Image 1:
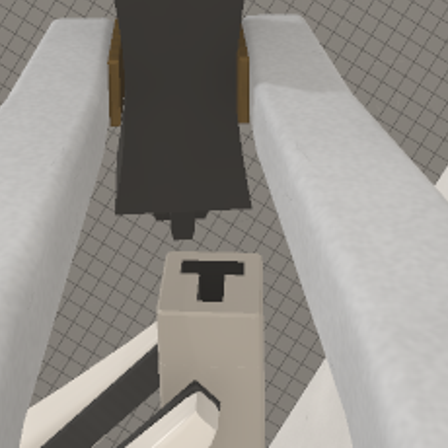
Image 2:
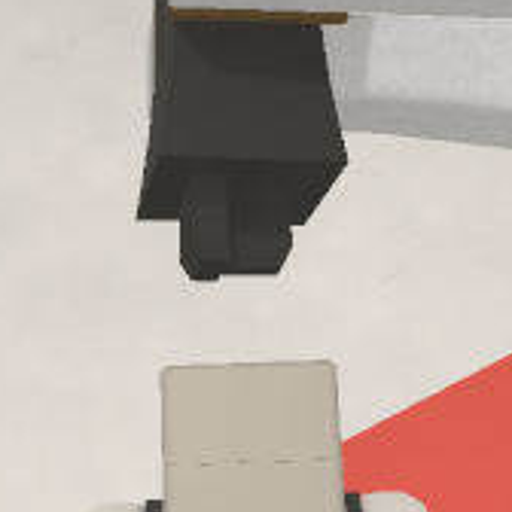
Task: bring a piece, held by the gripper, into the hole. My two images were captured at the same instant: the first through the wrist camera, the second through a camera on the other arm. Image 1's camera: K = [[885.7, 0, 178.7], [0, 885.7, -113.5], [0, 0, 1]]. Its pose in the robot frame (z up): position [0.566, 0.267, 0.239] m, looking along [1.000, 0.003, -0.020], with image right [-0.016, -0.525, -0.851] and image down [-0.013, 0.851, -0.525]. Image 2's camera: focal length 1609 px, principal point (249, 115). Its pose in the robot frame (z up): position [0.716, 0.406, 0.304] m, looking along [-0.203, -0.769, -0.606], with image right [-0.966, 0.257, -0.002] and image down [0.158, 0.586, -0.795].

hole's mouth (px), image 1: (211, 280)
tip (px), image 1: (181, 225)
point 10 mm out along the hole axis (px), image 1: (209, 216)
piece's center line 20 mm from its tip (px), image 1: (179, 94)
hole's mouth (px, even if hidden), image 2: (246, 377)
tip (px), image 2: (238, 271)
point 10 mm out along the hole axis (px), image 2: (241, 264)
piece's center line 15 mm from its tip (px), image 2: (235, 106)
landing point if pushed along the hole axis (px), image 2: (242, 369)
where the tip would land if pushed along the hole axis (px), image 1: (183, 277)
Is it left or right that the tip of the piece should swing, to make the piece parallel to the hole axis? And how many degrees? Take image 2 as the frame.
1° right
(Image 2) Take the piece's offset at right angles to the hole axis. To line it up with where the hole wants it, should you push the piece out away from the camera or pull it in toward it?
Push out
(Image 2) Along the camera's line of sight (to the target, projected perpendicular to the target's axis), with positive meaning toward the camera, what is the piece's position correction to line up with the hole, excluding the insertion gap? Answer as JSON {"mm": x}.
{"mm": -4}
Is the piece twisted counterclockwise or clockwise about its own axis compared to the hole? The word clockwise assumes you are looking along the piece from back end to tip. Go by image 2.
counterclockwise
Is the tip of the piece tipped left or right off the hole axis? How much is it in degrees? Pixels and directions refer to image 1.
1° left
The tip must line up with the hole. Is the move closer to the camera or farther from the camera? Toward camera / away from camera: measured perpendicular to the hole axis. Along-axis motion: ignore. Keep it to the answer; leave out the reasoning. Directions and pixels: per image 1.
closer
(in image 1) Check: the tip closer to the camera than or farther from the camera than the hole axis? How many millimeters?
1 mm farther
